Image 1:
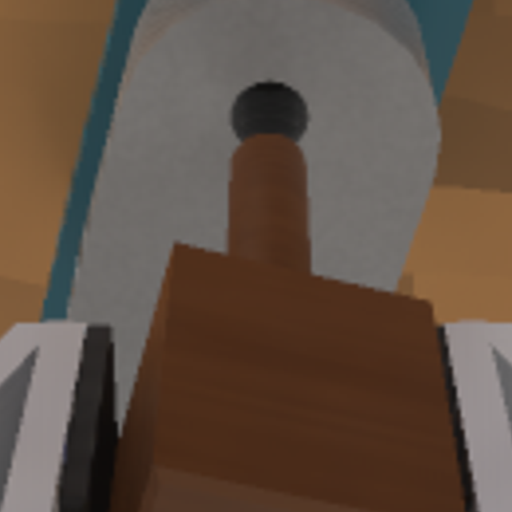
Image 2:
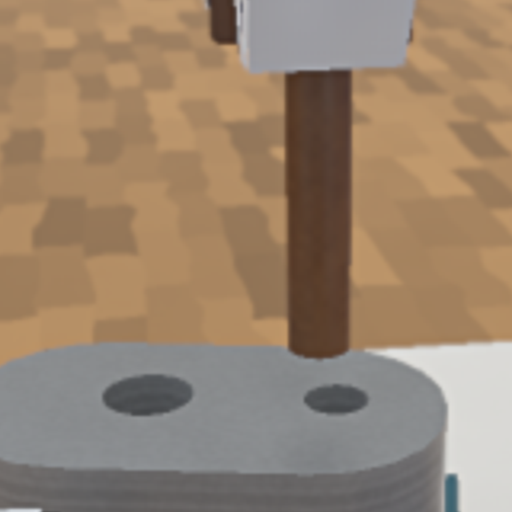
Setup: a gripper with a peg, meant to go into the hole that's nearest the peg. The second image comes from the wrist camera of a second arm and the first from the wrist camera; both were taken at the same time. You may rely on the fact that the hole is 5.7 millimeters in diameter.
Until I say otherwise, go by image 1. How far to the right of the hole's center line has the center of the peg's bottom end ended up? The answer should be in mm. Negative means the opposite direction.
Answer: 0

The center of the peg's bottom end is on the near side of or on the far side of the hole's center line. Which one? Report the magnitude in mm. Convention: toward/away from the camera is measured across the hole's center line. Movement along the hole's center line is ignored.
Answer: far side, 2 mm

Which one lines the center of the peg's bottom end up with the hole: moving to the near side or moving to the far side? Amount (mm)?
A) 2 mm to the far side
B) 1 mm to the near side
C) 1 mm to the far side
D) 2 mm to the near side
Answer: D

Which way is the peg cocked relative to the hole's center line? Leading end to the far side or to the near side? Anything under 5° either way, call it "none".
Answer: none
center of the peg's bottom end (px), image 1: (268, 167)
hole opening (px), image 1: (269, 117)
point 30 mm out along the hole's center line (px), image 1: (270, 331)
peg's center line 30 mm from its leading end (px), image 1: (269, 402)
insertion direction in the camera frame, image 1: [0.00, -0.37, 0.93]
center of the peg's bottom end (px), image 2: (319, 345)
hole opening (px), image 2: (336, 399)
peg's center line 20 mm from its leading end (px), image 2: (318, 118)
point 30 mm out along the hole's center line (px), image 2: (336, 59)
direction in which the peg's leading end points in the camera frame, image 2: [-0.01, 0.92, 0.38]
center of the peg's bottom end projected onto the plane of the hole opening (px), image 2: (319, 400)
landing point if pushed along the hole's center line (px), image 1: (268, 136)

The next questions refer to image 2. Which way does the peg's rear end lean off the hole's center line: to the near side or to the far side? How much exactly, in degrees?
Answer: 0°
